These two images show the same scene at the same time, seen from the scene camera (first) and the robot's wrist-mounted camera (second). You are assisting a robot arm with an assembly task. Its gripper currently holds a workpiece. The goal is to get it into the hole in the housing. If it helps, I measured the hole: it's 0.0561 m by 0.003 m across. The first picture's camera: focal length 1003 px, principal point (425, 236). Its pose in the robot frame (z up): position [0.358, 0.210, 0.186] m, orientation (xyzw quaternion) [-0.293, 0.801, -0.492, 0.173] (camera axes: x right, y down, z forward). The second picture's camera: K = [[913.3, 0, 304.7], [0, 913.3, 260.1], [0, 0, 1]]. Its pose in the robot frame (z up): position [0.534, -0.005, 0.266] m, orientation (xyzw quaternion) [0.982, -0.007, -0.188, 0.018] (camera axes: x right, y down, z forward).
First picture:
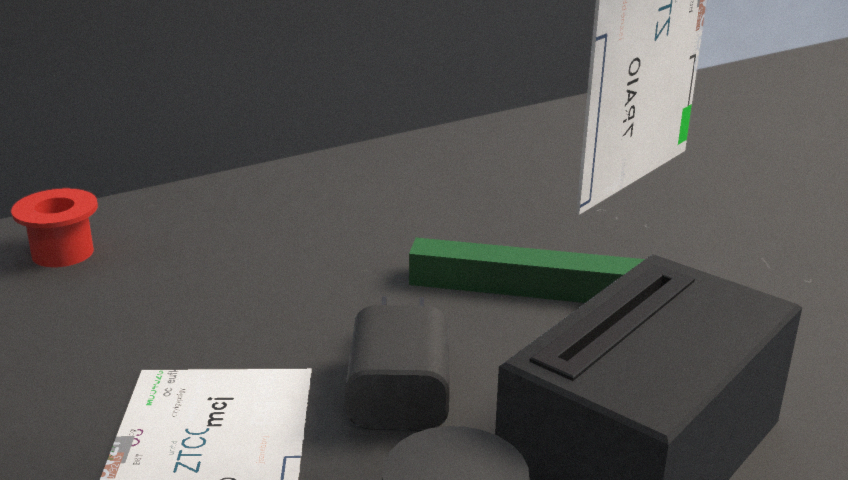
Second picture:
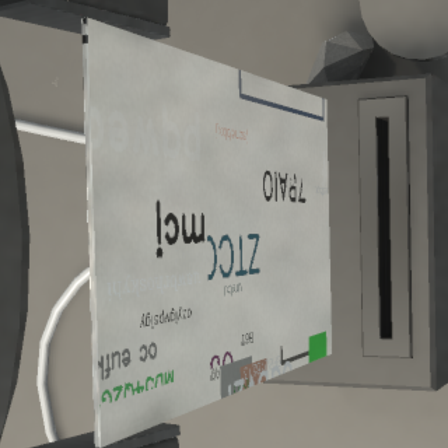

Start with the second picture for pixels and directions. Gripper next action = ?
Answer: It's lined up and straight, so guide it straight in.
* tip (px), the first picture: (634, 180)
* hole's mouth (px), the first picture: (618, 314)
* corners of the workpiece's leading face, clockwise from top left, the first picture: (579, 212), (679, 152), (682, 152), (582, 213)
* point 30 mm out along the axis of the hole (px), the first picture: (629, 215)
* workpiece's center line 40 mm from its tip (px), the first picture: (653, 25)
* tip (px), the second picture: (327, 227)
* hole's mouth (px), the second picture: (384, 228)
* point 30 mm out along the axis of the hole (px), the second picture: (345, 228)
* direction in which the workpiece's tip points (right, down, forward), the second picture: [0.37, -0.04, 0.93]
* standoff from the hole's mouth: 40.3 mm
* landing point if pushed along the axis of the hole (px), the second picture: (382, 226)
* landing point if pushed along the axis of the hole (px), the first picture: (618, 315)
